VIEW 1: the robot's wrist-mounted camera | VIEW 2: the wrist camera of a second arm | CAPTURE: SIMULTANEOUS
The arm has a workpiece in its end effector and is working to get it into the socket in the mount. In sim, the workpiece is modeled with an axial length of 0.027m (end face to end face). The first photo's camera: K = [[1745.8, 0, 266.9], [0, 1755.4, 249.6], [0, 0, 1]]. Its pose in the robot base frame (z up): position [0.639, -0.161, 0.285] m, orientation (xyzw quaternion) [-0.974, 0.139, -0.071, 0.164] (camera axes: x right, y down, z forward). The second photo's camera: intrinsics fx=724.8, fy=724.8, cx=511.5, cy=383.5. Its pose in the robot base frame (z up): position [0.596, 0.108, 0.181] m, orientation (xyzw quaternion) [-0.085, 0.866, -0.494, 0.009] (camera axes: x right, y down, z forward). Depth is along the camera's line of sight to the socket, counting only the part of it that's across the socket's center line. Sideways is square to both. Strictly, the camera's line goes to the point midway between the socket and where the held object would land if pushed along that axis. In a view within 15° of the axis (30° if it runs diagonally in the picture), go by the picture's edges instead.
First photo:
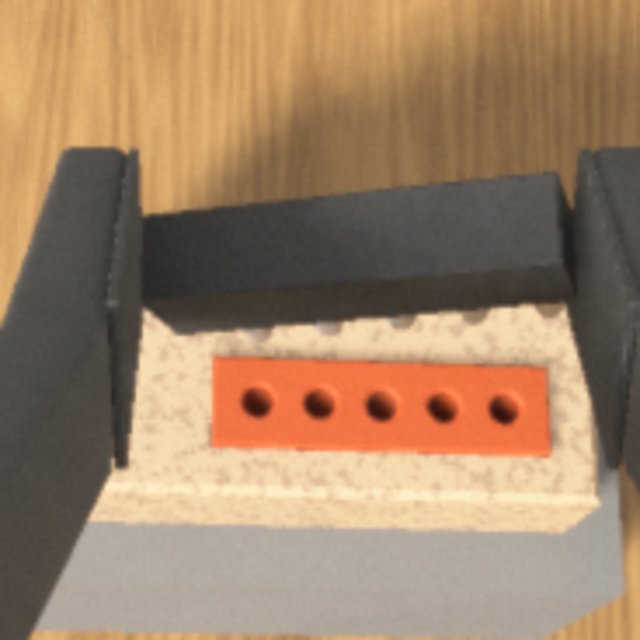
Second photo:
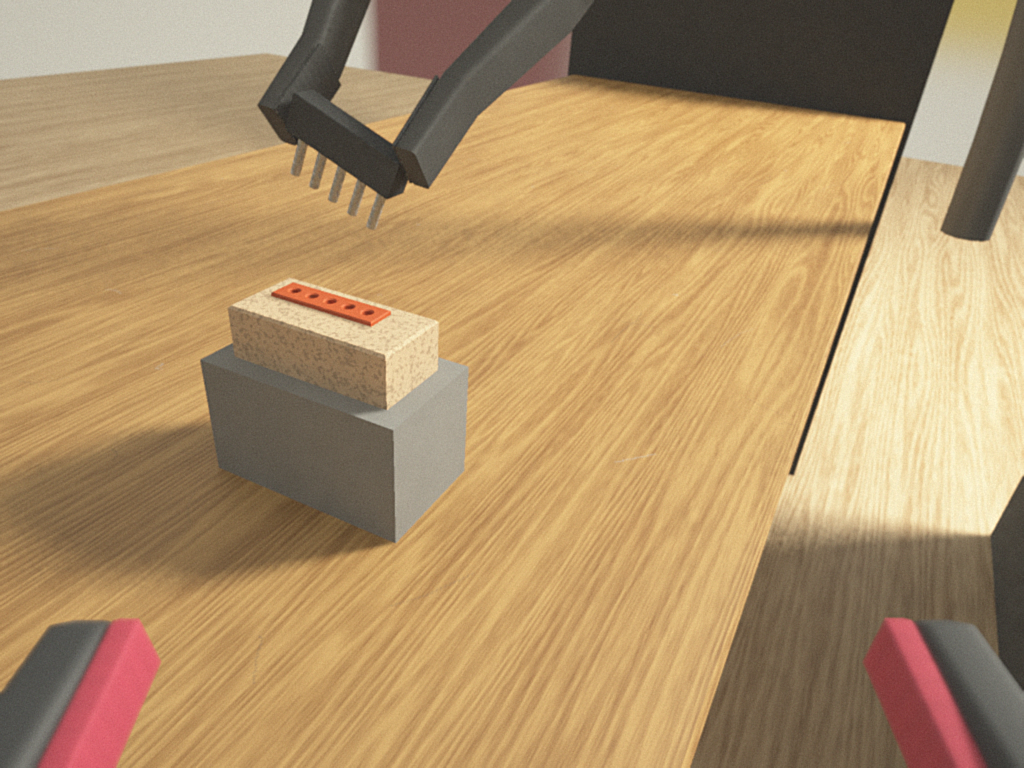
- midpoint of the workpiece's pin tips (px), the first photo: (401, 317)
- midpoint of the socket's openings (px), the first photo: (382, 404)
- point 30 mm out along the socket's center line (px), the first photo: (424, 335)
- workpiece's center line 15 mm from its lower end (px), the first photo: (370, 274)
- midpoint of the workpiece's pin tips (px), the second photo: (332, 200)
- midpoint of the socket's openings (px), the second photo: (330, 301)
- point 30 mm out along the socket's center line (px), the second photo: (324, 218)
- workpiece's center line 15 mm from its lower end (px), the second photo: (344, 159)
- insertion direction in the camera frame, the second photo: [-0.07, 0.86, 0.51]
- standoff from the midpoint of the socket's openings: 37.0 mm
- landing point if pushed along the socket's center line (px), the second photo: (338, 303)
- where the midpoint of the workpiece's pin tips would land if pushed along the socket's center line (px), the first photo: (353, 404)

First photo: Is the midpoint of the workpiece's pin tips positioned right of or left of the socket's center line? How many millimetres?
3.2 mm left

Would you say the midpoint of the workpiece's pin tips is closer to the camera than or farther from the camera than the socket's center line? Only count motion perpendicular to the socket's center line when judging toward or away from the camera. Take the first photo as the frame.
closer

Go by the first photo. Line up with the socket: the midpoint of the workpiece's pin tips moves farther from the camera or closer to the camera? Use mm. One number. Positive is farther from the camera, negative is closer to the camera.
2.0

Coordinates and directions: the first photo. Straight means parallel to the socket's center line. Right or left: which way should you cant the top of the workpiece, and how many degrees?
Right, 18 degrees

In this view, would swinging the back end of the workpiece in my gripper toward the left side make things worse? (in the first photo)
Yes

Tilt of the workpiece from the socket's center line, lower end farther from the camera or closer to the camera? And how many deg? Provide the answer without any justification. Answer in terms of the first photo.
12 degrees farther

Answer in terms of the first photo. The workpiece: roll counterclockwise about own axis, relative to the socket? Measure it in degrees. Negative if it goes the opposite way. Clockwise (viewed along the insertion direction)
0

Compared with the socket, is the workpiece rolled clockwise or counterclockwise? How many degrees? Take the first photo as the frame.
0 degrees

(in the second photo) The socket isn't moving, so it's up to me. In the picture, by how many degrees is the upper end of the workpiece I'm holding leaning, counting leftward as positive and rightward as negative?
-17°

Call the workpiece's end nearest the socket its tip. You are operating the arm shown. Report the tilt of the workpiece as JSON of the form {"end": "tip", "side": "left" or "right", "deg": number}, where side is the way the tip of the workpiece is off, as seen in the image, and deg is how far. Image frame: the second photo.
{"end": "tip", "side": "left", "deg": 17}
